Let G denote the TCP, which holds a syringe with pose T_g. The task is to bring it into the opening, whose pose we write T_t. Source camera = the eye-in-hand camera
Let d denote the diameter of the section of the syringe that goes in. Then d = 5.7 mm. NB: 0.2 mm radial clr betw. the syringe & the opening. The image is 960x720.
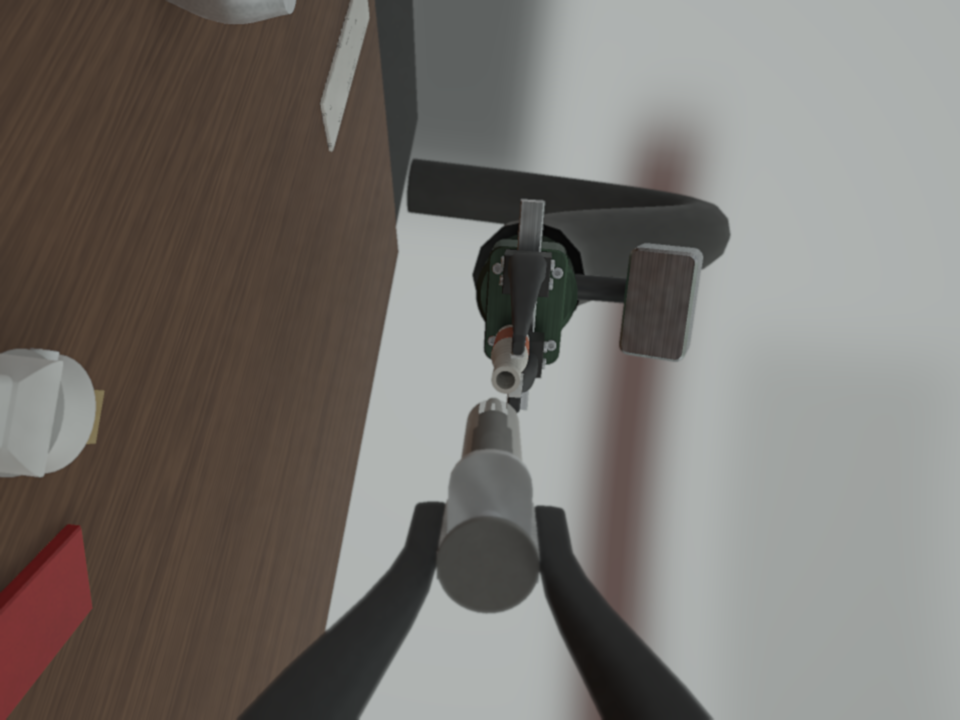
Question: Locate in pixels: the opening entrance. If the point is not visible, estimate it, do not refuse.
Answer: [505, 380]

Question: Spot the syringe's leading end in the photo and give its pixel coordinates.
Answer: [493, 405]

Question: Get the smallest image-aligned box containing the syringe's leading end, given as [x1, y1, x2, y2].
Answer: [485, 397, 501, 412]

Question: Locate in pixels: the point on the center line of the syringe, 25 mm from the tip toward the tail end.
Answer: [492, 434]

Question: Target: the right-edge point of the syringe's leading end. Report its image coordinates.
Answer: [501, 406]

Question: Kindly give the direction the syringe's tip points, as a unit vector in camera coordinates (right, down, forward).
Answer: [0.03, -0.23, 0.97]

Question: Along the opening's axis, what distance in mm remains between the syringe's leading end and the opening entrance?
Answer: 25 mm

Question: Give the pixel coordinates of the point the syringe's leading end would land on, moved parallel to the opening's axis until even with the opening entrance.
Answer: [498, 378]

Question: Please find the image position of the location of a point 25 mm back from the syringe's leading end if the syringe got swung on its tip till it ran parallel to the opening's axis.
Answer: [486, 439]

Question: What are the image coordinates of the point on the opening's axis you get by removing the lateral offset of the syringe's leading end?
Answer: [500, 407]

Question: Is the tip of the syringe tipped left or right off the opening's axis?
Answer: Left

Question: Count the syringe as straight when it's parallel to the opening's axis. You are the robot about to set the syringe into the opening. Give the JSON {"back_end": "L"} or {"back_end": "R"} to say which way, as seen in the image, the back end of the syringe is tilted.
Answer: {"back_end": "R"}

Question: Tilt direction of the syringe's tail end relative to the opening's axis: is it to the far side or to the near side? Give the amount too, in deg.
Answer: Near side, 3°
